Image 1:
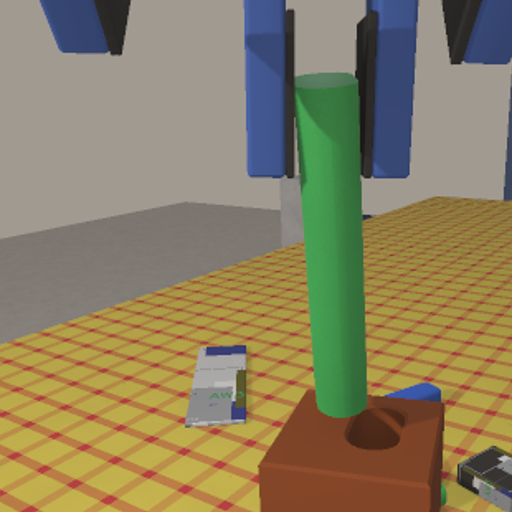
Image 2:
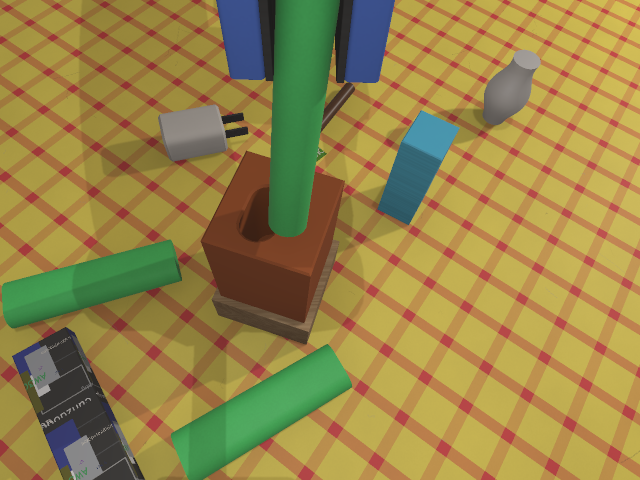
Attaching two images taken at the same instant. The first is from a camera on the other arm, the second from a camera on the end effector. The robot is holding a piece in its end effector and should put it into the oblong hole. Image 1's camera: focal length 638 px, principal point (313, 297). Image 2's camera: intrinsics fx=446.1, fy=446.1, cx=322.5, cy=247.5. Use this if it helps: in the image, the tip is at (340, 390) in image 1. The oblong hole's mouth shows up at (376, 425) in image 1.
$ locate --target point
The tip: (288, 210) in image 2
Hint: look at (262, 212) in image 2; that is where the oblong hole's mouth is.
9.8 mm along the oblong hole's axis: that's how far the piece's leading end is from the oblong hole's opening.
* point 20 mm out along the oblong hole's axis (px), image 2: (260, 184)
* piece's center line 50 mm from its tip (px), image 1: (332, 235)
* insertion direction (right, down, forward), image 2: [-0.08, 0.44, 0.89]
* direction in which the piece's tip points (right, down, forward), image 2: [-0.12, 0.57, 0.81]
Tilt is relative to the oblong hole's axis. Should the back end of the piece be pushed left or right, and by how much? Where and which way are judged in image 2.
Left, 3°
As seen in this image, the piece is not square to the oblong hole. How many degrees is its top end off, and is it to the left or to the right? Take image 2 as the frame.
3 degrees, to the right
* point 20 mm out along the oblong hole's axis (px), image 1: (377, 363)
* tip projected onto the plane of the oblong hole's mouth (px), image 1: (340, 419)
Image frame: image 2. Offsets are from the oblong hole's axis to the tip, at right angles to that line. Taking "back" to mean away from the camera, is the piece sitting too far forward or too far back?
too far forward
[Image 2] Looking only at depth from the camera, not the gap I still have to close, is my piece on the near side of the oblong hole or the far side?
It's on the near side.
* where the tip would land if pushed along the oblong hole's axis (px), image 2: (287, 222)
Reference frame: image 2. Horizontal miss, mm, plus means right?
10.2 mm
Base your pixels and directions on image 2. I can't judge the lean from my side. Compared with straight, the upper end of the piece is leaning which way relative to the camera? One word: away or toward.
away
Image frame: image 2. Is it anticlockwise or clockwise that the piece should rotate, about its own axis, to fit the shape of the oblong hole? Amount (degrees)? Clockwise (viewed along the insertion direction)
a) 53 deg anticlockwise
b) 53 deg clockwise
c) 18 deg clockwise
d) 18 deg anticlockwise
c
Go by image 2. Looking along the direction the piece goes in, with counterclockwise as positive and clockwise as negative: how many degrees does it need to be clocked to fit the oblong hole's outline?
-18°
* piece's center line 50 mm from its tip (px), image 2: (297, 104)
